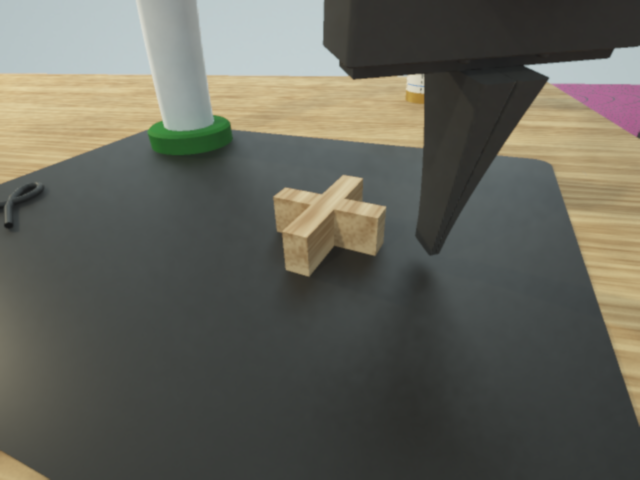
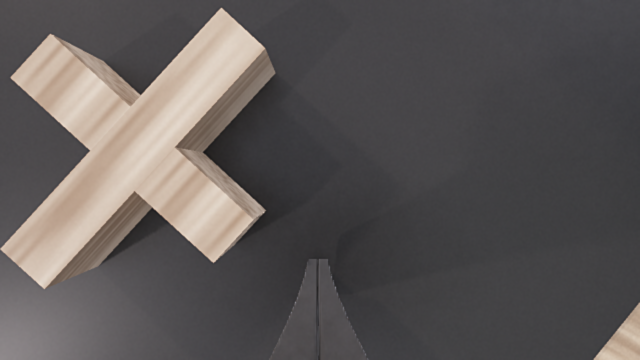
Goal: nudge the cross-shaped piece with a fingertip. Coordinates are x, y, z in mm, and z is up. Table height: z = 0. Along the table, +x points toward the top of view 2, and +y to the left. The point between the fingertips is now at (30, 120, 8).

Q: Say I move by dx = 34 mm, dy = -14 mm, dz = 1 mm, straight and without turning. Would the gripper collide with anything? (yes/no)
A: no

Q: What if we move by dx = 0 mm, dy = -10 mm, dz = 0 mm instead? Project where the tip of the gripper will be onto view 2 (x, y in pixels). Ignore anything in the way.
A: (350, 285)
